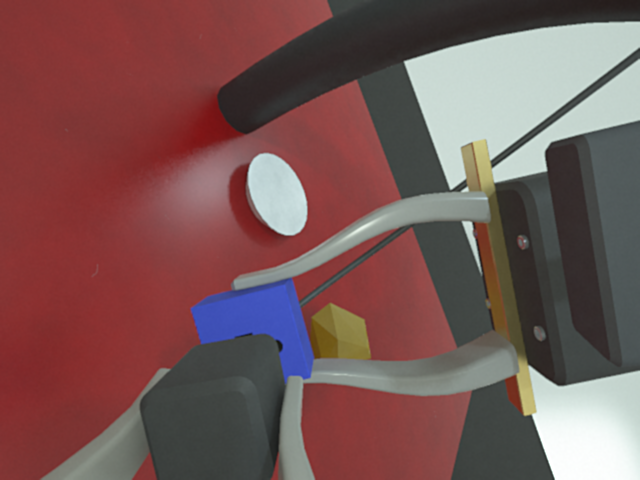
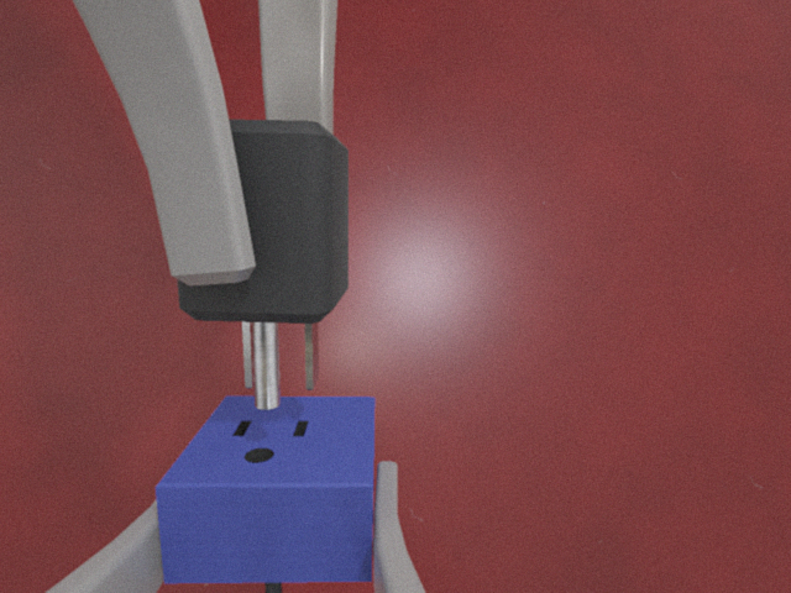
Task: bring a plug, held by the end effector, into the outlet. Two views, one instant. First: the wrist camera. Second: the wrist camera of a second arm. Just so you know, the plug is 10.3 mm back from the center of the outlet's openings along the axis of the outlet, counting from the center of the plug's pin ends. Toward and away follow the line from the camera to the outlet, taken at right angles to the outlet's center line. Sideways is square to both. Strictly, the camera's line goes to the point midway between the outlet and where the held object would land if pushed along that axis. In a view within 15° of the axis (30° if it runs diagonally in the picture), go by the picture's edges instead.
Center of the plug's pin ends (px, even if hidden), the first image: x=253, y=354
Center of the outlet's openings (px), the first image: x=261, y=350
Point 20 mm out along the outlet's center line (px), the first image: x=249, y=373
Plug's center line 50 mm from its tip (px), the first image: x=204, y=441
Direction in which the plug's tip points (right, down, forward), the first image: [0.05, -0.09, 0.99]
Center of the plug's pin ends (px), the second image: x=276, y=393
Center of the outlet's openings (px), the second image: x=266, y=440
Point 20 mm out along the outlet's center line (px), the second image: x=262, y=348
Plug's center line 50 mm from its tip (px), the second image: x=267, y=136
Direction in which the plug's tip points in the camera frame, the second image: [-0.02, 0.98, 0.20]
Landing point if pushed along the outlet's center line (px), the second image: x=278, y=440
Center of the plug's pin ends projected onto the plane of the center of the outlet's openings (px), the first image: x=259, y=344

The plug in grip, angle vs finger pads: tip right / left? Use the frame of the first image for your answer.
Right

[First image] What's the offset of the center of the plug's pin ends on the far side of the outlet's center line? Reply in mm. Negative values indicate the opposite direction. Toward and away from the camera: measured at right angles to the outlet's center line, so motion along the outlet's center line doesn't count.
-2

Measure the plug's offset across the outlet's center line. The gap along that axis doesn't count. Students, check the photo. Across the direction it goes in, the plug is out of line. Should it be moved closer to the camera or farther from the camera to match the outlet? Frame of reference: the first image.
Farther

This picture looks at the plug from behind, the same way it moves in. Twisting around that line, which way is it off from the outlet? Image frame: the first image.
Clockwise.

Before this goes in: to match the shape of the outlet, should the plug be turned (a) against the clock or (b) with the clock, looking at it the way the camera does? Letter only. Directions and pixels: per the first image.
a

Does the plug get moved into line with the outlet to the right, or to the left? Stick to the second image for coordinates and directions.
left

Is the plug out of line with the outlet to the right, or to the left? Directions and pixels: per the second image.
right
